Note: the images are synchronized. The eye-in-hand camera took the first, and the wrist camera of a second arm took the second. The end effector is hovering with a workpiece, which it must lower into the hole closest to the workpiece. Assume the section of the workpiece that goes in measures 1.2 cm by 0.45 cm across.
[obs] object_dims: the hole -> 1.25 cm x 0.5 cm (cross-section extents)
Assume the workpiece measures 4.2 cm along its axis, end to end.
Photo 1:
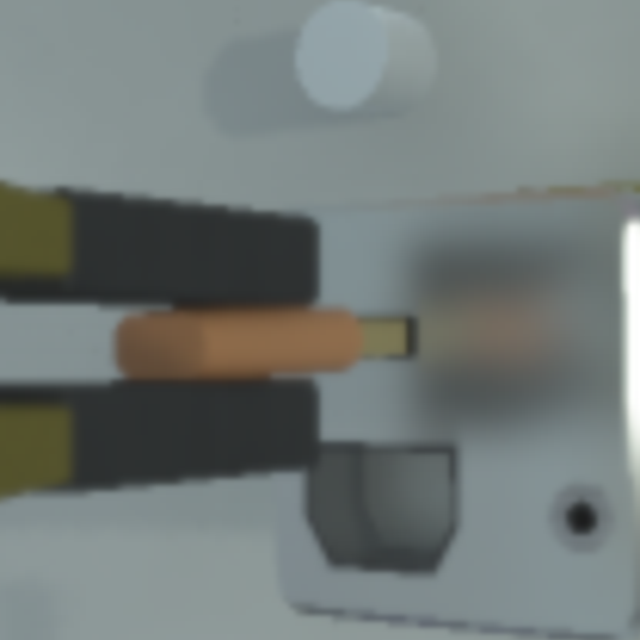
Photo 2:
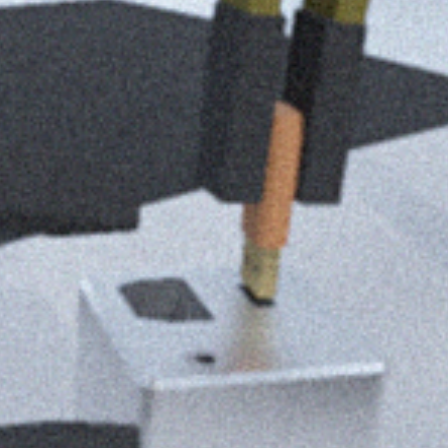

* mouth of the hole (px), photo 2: [256, 295]
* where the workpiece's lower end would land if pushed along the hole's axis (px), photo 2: [256, 294]
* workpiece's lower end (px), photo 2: [257, 287]
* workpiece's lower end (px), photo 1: [367, 337]
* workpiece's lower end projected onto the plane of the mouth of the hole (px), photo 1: [374, 336]
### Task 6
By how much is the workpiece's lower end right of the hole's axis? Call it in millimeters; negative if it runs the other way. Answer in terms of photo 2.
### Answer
0.0
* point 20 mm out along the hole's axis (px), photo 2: [266, 211]
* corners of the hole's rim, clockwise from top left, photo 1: [335, 318], [415, 317], [416, 355], [336, 356]
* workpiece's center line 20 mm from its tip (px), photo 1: [276, 341]
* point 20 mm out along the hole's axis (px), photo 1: [285, 341]
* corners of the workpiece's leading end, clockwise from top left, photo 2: [238, 277], [256, 277], [276, 297], [257, 298]
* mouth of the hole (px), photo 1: [375, 336]
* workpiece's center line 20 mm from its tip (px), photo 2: [267, 204]
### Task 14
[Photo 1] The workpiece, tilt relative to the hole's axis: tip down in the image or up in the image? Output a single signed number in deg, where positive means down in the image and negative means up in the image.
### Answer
0
